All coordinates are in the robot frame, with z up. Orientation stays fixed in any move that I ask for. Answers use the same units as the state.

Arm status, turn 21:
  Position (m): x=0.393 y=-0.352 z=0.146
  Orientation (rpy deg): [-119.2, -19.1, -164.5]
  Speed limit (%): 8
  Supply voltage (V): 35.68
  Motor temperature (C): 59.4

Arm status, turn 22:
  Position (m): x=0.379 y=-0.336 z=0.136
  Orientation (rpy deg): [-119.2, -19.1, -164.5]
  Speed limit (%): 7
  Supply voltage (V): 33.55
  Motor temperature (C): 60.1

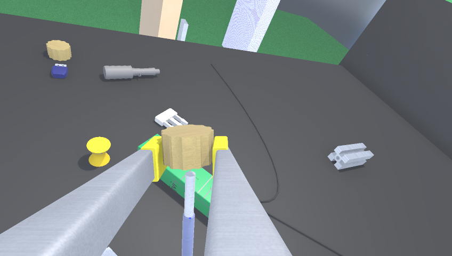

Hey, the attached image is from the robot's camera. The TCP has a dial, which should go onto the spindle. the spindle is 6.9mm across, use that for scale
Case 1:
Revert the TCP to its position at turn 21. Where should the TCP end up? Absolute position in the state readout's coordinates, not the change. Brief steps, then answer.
Now at x=0.379 y=-0.336 z=0.136
Move by x=0.014 y=-0.016 z=0.010
x: 0.379 + 0.014 = 0.393
y: -0.336 - 0.016 = -0.352
z: 0.136 + 0.010 = 0.146
Final answer: x=0.393 y=-0.352 z=0.146
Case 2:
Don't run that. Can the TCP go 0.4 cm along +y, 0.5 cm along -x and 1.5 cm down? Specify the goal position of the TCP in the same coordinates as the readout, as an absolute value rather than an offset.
x=0.374 y=-0.332 z=0.121
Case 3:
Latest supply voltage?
33.55 V
